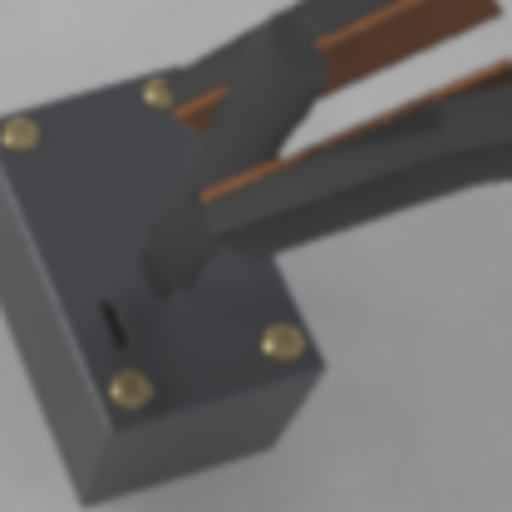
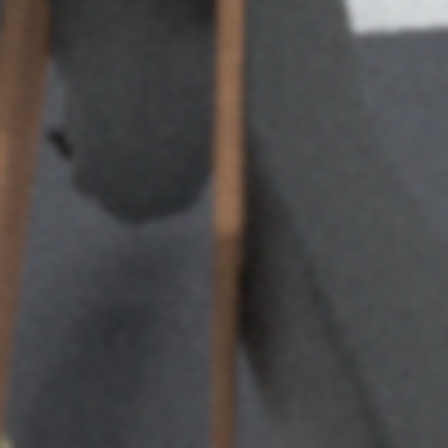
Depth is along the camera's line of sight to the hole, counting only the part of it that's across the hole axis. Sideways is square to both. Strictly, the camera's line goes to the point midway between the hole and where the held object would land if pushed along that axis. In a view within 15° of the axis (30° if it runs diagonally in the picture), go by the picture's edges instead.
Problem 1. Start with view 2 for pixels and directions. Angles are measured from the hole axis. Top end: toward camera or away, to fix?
away
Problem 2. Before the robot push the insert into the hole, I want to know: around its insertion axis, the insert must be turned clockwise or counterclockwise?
Clockwise
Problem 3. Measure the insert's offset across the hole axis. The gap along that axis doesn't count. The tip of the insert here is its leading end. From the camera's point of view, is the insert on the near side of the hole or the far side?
The near side.
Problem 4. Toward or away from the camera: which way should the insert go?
Away from the camera
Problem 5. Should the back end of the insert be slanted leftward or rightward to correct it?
It should be slanted rightward.
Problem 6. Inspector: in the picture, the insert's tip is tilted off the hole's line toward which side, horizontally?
Right
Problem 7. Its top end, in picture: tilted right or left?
left
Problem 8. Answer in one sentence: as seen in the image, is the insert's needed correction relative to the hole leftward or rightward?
Its needed correction is leftward.
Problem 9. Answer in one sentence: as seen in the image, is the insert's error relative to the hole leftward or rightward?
Its error is rightward.
